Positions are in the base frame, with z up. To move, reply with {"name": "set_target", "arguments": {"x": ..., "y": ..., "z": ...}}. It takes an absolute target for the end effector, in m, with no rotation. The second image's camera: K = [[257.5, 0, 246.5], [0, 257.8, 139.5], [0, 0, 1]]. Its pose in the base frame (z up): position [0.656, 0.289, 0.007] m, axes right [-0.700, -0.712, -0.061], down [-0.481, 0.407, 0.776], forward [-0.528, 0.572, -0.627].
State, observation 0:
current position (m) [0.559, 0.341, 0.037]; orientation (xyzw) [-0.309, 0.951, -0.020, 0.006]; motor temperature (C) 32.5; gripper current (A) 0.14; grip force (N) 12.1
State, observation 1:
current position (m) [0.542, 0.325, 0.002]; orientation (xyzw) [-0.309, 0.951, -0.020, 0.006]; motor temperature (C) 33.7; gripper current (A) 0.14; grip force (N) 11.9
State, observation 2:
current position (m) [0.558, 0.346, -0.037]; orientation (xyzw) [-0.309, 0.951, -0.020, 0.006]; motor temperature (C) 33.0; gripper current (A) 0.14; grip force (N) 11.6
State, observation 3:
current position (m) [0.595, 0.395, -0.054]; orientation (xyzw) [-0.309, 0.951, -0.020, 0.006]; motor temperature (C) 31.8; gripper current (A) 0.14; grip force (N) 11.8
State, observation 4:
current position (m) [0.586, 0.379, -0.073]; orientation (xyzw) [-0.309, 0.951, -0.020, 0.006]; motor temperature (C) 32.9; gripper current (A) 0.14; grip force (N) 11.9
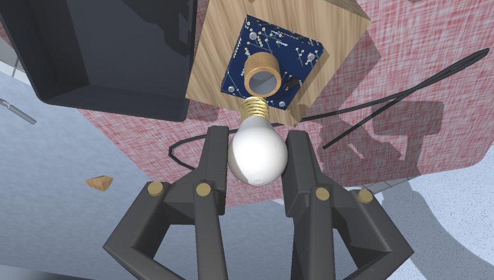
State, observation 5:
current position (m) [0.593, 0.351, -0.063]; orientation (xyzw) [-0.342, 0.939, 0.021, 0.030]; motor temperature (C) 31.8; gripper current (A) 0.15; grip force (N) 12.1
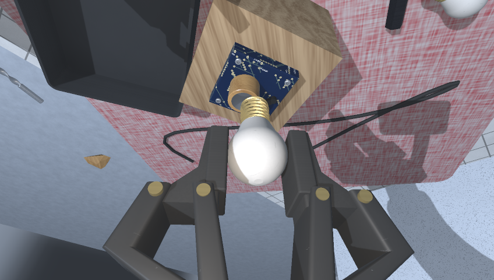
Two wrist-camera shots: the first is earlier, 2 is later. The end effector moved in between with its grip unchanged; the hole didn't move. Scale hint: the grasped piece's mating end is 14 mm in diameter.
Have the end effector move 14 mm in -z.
{"name": "set_target", "arguments": {"x": 0.593, "y": 0.351, "z": -0.077}}
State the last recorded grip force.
12.1 N
